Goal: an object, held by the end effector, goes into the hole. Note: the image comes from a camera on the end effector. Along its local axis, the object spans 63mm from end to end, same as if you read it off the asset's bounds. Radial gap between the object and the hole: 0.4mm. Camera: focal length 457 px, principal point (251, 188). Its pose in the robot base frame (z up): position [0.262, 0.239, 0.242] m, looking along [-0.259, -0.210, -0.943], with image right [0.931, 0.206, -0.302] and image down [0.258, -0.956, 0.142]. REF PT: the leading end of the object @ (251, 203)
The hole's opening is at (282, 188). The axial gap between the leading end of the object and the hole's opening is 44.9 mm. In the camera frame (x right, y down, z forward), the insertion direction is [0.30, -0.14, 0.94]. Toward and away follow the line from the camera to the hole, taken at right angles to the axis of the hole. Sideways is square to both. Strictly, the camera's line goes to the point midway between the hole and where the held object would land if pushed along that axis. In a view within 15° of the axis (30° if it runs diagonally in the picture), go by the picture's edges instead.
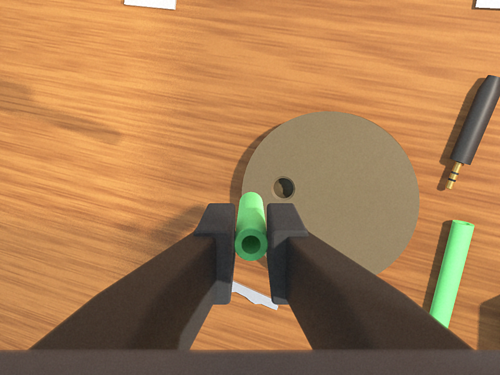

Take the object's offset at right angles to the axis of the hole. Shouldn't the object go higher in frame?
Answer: No
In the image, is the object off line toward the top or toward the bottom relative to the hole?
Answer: Toward the top
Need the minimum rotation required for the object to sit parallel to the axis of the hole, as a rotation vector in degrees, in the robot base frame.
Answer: [3, -17, 0]
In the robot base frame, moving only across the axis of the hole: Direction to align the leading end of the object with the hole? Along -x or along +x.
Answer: +x
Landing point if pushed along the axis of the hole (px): (277, 188)
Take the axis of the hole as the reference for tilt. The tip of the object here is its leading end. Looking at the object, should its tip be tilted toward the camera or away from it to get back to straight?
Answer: toward
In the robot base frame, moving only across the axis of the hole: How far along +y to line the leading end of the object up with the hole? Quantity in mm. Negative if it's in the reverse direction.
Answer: +0.8
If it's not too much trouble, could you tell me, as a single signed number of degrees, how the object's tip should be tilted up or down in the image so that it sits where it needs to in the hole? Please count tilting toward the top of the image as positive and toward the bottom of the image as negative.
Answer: -9.5°
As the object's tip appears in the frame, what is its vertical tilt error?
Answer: Tip tilted up
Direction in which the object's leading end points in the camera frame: [0.00, -0.16, 0.99]
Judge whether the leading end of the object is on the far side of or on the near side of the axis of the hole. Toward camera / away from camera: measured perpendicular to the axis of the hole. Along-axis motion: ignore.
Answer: Far side
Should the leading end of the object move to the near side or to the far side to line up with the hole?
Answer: Near side
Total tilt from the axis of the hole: 17.6 degrees
